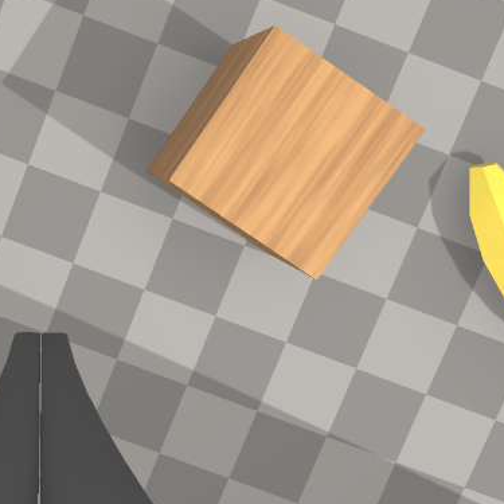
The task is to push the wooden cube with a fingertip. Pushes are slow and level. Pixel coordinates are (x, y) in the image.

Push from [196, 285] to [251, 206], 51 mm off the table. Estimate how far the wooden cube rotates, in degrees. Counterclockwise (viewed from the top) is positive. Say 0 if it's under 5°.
0

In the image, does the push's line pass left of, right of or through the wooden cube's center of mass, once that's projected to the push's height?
Through it

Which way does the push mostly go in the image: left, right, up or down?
up
